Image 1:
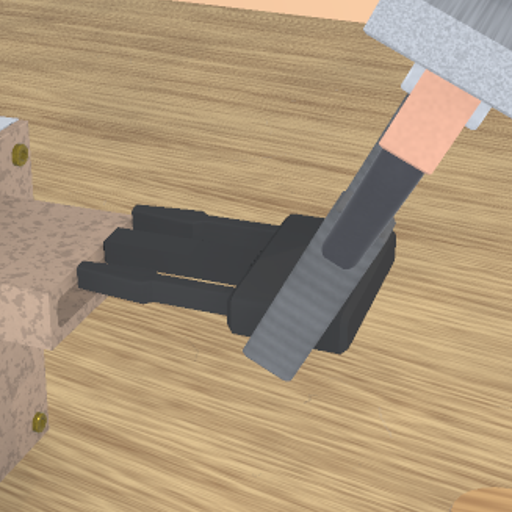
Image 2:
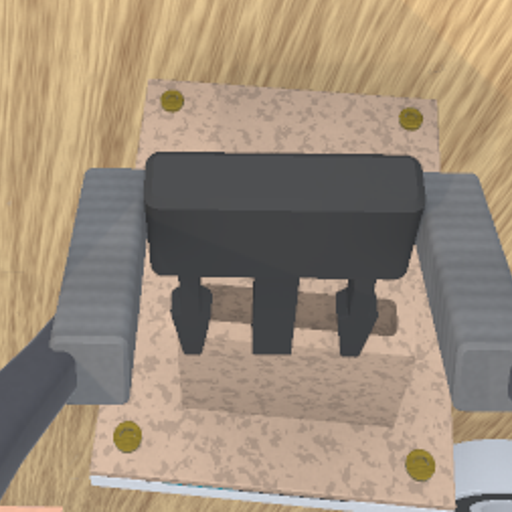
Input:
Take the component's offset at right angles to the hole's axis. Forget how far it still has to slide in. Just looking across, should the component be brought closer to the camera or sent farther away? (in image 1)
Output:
closer
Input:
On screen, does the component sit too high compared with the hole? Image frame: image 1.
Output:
Yes
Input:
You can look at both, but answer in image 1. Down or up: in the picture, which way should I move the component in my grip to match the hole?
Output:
down
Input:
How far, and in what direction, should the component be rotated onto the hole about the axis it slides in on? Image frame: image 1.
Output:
4 degrees clockwise
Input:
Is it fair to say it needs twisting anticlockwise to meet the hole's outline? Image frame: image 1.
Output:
No
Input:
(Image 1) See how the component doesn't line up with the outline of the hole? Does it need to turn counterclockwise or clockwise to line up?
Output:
clockwise
